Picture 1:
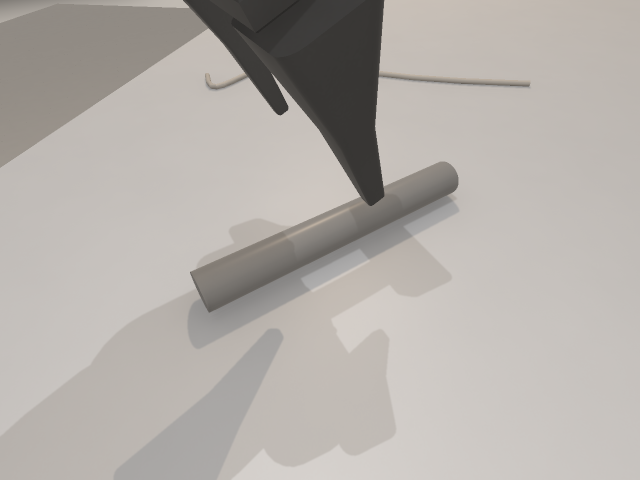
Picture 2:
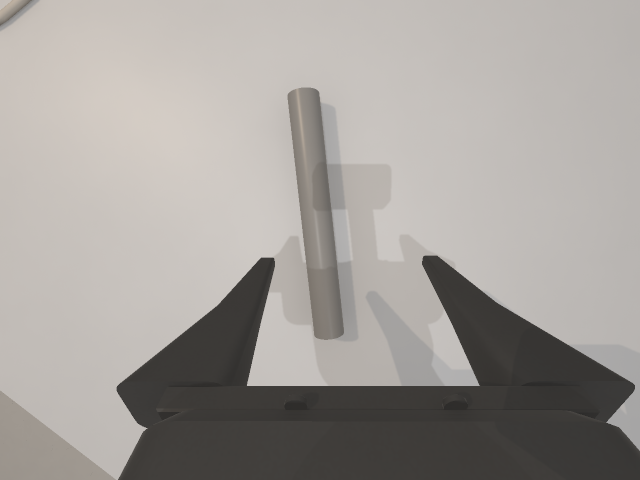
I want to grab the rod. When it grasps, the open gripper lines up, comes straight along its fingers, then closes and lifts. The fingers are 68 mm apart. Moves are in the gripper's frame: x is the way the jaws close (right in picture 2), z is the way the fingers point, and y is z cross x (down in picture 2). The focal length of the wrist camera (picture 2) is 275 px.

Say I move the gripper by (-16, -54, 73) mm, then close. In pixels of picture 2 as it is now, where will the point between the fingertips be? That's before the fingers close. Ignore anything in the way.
(315, 118)

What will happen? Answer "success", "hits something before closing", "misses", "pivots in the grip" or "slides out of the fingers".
misses

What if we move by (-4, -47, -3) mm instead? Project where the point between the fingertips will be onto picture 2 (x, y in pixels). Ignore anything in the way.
(342, 158)

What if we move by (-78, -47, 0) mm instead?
(147, 161)
